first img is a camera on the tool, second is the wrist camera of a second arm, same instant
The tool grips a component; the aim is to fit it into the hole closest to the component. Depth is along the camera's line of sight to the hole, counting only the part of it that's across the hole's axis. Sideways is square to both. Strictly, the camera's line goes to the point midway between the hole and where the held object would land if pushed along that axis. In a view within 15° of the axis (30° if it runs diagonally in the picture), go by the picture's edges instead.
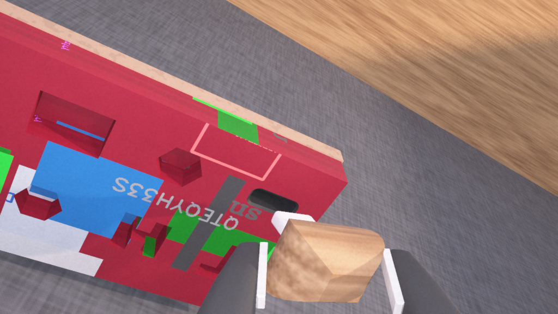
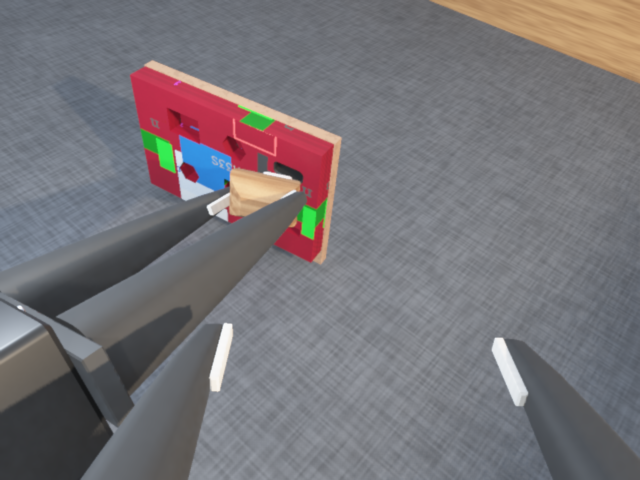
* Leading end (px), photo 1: (291, 218)
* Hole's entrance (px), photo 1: (273, 203)
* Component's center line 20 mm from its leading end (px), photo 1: (323, 260)
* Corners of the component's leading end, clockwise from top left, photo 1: (275, 210), (310, 215), (305, 226), (270, 221)
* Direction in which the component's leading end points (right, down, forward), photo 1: [-0.43, -0.48, 0.77]
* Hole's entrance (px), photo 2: (288, 172)
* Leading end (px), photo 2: (277, 178)
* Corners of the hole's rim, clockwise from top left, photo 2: (274, 161), (302, 173), (301, 183), (274, 171)
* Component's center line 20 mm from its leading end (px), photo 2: (264, 197)
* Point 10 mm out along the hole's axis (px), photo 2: (276, 183)
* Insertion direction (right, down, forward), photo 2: [0.50, -0.60, 0.62]
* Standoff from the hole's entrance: 12.1 mm
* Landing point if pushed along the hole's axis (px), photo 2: (291, 164)
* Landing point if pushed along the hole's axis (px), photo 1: (286, 193)
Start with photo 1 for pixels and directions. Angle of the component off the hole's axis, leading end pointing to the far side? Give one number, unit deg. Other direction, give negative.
1
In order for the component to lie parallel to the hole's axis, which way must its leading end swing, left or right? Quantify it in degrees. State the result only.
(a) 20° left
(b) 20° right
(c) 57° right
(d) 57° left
b
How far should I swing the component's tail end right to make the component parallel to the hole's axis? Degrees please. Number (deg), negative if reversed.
-20
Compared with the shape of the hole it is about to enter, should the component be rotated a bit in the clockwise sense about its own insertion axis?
Yes
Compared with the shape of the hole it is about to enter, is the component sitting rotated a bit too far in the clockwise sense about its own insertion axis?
No
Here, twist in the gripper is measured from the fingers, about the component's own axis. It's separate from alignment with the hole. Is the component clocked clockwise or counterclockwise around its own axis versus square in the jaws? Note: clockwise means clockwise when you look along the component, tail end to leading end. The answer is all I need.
Clockwise
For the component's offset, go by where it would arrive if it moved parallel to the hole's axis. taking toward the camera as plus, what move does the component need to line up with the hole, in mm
-3.5 mm
